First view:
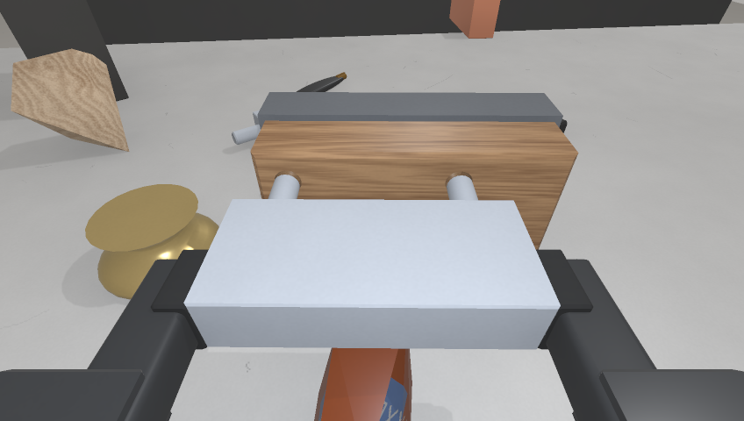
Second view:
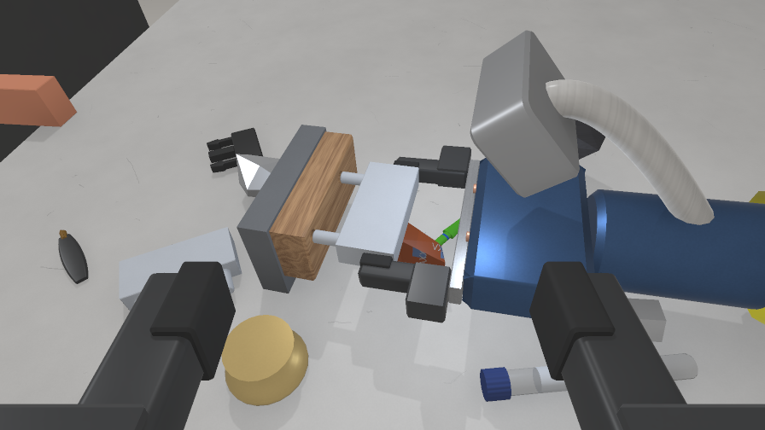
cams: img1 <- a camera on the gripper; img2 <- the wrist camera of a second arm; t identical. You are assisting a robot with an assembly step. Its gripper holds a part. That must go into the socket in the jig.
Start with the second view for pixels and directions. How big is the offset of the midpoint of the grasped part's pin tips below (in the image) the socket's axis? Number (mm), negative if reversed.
0.0
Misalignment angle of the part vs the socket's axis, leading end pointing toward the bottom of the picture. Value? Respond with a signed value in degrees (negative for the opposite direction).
0.0
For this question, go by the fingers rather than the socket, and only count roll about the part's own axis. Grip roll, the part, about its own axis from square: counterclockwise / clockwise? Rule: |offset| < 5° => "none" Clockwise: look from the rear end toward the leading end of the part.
none
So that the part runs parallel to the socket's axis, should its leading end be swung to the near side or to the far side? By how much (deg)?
0.0°
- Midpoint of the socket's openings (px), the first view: [373, 182]
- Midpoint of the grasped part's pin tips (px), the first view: [373, 184]
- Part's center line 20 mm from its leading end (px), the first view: [372, 236]
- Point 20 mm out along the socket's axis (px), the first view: [372, 233]
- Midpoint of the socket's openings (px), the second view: [327, 204]
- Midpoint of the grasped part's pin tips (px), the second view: [328, 204]
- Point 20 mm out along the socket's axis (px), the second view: [362, 209]
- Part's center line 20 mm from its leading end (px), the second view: [363, 209]
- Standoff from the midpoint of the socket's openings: 1.0 mm
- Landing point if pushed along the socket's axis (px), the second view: [327, 204]
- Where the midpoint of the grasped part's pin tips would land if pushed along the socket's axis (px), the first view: [373, 182]
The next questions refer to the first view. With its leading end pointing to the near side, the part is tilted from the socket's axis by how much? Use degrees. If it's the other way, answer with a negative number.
0.0
